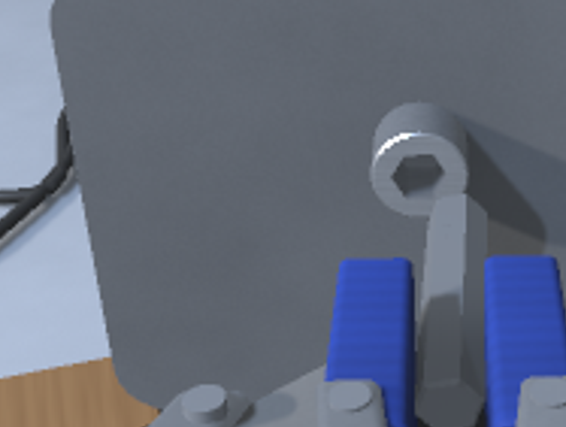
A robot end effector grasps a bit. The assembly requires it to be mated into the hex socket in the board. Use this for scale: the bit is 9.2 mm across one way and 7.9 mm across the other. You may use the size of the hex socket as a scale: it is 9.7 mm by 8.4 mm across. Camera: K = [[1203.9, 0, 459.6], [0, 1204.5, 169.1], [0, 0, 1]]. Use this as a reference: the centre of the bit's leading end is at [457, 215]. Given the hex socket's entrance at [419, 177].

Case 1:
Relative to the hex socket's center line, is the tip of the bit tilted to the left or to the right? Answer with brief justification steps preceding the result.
Tip at [457, 215]
30 mm back along its center line: [451, 336]
If it were straight, that would be at [461, 333]
The difference has a component of 9.5 px to the left
At about 7.61 px/mm, that's 9.5 / 7.61 = 1.2 mm
Its tail end leans asin(1.2 / 30) = 2° that way, so its tip points to the right
Answer: Right
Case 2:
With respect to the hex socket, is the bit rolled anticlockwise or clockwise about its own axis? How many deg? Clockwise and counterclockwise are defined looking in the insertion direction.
11° anticlockwise
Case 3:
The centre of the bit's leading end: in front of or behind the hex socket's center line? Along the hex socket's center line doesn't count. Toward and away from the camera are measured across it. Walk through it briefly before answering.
Tip at [457, 215], hex socket at [419, 177]
Gap along the axis ≈ 18.4 mm
Pushed straight in, it lands at [455, 159]
Its miss has a component of 17.9 px toward the viewer
Scale that way ≈ 5.26 px/mm
Offset = 17.9 / 5.26 = 3.4 mm
Answer: In front
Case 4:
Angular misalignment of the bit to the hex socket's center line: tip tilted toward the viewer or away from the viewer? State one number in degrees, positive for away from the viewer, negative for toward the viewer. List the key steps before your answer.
If it were straight, the bit would be seen about 31° from end-on
It's seen about 32° from end-on
Its tail end leans 32 - 31 = 1° away from the viewer, so its tip points toward the viewer
Answer: -1
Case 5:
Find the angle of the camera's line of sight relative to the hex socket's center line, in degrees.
29
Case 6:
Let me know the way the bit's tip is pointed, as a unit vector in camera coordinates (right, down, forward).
[0.02, -0.49, 0.87]
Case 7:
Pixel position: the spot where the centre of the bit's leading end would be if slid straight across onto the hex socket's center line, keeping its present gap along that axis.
[418, 234]
